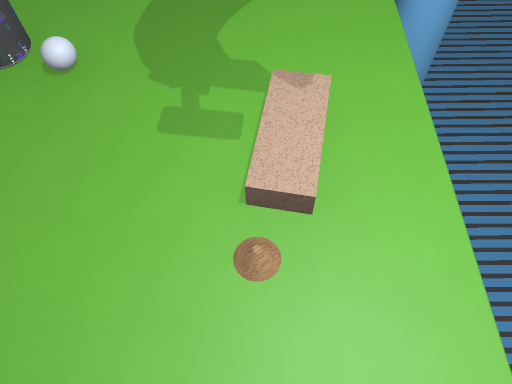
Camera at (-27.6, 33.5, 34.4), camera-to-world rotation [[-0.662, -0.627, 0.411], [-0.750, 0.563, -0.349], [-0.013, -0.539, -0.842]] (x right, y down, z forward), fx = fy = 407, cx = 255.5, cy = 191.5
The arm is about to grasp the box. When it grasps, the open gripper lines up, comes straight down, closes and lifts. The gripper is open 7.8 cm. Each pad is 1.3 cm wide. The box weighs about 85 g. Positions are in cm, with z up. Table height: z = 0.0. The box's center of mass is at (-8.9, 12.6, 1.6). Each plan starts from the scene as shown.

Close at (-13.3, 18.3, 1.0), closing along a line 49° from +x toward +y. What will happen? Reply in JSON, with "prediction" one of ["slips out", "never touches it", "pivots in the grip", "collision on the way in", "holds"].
{"prediction": "holds"}

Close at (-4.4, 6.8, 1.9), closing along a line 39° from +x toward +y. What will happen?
It's held firmly, and lifts cleanly.

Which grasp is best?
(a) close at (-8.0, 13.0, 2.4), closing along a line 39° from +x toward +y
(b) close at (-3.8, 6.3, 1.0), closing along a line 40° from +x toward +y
(b)

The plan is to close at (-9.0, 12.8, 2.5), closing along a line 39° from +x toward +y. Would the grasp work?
Yes

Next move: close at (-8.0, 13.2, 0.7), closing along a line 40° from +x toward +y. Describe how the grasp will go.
A finger hits the box on the way in.

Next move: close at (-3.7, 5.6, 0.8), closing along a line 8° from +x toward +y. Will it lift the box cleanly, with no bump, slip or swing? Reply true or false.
false

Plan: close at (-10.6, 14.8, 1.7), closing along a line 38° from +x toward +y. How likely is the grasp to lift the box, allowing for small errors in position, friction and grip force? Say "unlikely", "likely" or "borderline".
likely
